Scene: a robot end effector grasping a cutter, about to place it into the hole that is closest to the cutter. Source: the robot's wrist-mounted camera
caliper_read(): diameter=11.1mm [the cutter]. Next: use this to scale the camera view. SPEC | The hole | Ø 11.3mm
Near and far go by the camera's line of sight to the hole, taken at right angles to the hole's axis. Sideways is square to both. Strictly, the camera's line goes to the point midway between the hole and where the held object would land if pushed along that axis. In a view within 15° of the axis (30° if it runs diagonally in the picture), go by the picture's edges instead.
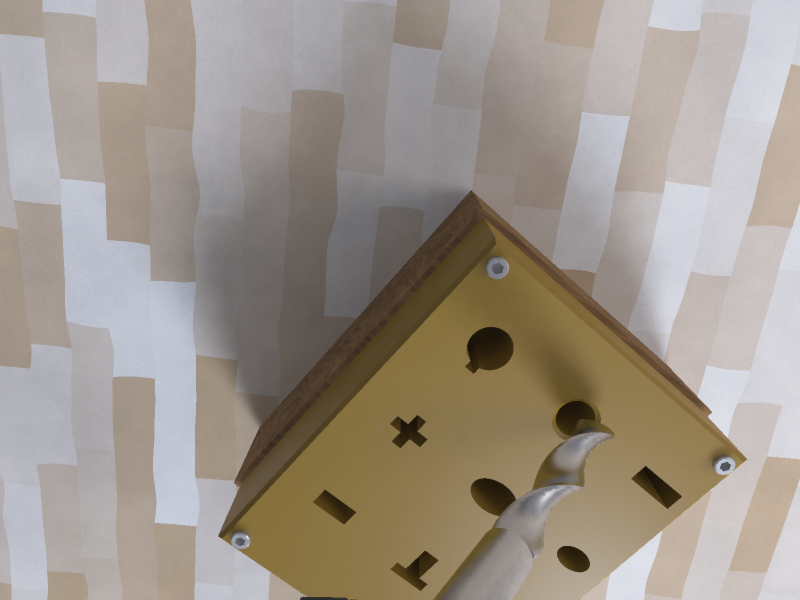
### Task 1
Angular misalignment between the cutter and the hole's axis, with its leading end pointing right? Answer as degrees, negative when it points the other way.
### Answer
28.0
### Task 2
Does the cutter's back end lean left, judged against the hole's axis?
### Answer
yes
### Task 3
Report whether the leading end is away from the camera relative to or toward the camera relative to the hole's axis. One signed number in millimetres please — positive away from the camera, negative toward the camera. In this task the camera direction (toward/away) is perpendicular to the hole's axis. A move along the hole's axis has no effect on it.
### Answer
2
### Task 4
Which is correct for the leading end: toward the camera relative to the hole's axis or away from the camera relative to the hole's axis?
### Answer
away
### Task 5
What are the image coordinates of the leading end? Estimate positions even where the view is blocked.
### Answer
(595, 429)
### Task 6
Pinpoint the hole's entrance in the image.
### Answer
(576, 420)
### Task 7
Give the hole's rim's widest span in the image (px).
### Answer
40 px
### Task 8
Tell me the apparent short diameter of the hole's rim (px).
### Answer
35 px
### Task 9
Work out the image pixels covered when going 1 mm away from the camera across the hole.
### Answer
3.1
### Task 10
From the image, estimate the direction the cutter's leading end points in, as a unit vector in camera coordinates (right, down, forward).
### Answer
[0.55, -0.26, 0.79]
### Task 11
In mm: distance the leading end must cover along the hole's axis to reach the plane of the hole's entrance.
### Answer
4 mm
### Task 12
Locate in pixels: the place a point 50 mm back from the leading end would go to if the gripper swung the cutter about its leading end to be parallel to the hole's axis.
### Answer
(664, 553)
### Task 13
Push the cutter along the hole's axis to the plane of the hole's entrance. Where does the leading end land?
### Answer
(590, 421)
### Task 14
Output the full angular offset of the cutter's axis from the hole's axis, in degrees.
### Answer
32.5 deg
